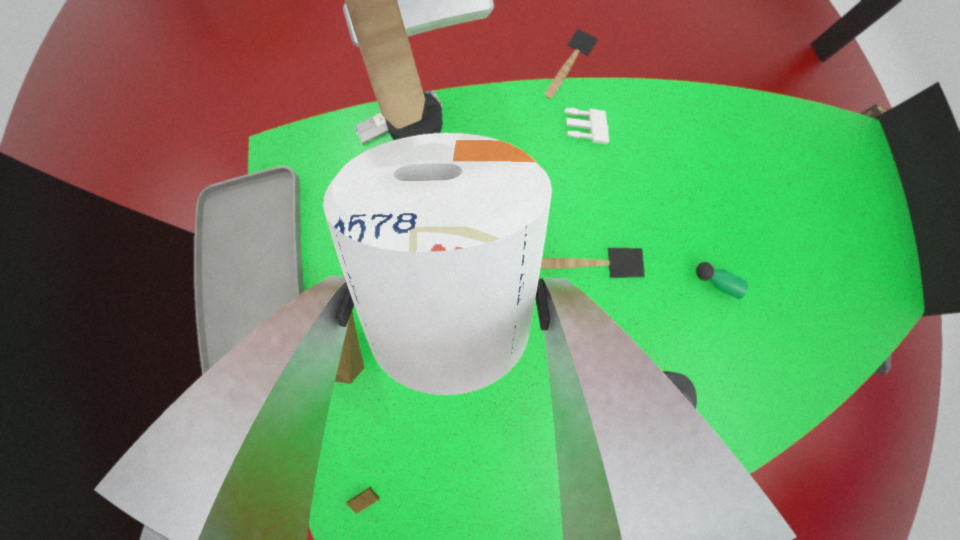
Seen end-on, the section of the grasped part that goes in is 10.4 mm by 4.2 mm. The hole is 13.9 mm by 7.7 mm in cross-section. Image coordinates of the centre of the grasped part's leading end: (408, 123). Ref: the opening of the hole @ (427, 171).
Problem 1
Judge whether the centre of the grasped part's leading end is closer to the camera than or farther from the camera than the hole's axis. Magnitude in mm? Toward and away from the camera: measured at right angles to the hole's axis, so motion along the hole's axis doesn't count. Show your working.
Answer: Leading end at (408, 123), hole at (427, 171)
Gap along the axis ≈ 6.2 mm
Pushed straight in, it lands at (411, 148)
Its miss has a component of 25.0 px farther from the camera
Scale that way ≈ 1.86 px/mm
Offset = 25.0 / 1.86 = 13.4 mm
Answer: farther, 13.4 mm

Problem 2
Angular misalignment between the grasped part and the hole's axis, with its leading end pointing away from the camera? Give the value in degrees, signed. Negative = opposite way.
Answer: -2

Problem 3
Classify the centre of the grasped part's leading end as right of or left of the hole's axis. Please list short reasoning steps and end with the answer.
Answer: Leading end at (408, 123), hole at (427, 171)
Gap along the axis ≈ 6.2 mm
Pushed straight in, it lands at (411, 148)
Its miss has a component of 14.4 px left
Scale that way ≈ 4.63 px/mm
Offset = 14.4 / 4.63 = 3.1 mm
Answer: left

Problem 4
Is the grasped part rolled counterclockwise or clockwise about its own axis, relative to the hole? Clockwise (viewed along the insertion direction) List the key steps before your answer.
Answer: Across its leading end, its midline runs from (396, 128) to (420, 118)
Matched to the hole, that would run from (395, 126) to (421, 120)
So it's rolled about 32° counterclockwise
Answer: counterclockwise

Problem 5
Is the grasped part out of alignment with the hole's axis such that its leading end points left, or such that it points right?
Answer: right
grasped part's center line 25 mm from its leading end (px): (376, 18)
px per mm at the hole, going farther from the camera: 2.2
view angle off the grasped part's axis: 75°
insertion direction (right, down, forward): [-0.01, 0.74, 0.68]
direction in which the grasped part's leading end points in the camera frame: [0.20, 0.73, 0.66]
